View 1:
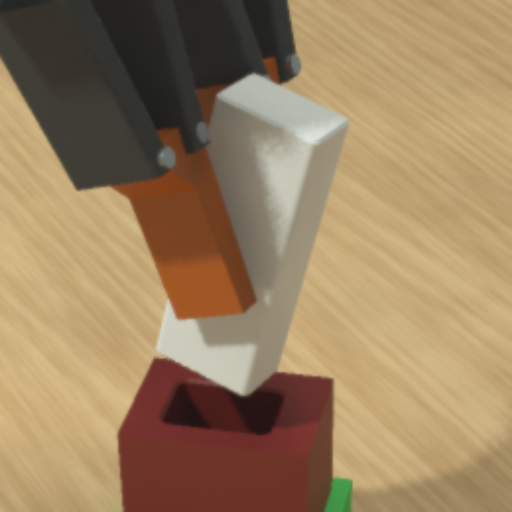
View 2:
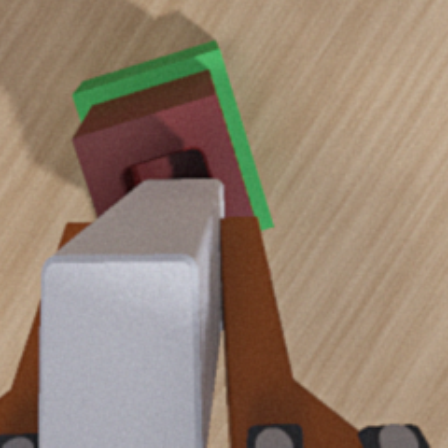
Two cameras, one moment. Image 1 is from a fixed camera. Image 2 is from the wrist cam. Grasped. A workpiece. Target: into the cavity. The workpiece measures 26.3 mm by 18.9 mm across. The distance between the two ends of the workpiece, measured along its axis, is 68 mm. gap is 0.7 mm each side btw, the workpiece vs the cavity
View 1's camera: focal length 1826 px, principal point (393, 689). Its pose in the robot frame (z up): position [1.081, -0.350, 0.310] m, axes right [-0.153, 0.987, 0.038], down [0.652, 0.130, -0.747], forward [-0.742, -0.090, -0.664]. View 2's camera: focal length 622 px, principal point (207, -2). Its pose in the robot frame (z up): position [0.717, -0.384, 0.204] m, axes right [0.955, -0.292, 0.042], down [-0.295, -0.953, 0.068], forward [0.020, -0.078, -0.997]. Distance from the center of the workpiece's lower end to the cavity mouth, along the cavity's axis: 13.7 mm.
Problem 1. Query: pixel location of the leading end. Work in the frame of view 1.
(216, 360)

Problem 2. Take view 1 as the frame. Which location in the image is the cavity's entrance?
(223, 406)

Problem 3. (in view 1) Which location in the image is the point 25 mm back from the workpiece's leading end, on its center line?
(240, 273)

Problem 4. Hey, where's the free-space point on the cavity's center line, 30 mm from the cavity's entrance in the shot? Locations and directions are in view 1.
(220, 300)

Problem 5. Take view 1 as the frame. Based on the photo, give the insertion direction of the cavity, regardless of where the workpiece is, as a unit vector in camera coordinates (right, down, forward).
[-0.04, 0.75, 0.66]

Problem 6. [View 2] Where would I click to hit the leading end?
(182, 240)

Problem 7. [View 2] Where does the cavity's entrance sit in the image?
(176, 211)

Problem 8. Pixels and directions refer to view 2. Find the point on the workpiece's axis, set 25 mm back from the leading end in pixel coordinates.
(167, 271)

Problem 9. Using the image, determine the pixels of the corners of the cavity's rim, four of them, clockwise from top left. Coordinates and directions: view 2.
(120, 171), (199, 146), (232, 251), (154, 276)

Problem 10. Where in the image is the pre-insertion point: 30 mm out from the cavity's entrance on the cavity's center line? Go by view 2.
(176, 274)

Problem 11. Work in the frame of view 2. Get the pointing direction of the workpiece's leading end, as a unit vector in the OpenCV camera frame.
[0.07, 0.15, 0.99]

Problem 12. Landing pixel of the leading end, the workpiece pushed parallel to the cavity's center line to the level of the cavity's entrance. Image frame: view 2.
(182, 214)

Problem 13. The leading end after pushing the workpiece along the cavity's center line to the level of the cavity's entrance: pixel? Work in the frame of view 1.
(218, 407)

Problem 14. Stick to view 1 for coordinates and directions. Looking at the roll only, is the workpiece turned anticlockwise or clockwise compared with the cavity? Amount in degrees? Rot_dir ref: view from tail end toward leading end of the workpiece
15° clockwise

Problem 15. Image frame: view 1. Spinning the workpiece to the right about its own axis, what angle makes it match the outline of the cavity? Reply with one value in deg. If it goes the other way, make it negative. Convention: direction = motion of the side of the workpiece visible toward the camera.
15

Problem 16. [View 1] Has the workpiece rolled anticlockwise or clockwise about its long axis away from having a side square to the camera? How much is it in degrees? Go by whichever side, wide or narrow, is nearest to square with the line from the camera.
20° clockwise

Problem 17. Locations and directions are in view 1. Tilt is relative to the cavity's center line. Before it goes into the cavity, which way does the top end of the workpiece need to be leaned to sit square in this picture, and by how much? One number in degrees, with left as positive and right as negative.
14°

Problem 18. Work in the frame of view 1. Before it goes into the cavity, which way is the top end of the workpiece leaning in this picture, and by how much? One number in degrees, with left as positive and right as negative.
-14°

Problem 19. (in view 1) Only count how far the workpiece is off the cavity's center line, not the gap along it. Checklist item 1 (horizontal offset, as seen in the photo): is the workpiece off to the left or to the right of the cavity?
Left

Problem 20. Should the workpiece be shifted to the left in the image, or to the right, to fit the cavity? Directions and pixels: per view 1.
It should be shifted to the right.
